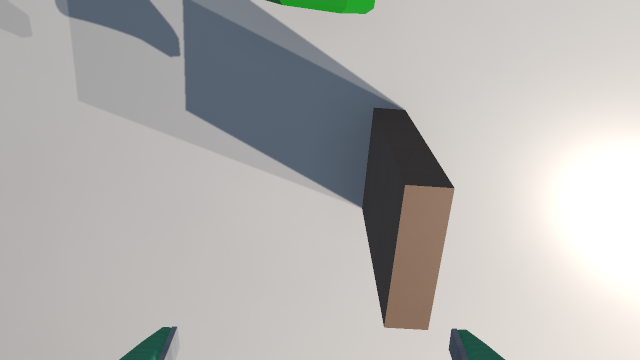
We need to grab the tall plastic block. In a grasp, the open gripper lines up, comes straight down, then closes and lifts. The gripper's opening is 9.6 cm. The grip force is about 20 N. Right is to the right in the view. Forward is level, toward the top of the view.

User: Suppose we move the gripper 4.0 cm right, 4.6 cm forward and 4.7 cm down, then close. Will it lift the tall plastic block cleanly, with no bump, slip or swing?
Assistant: Yes.
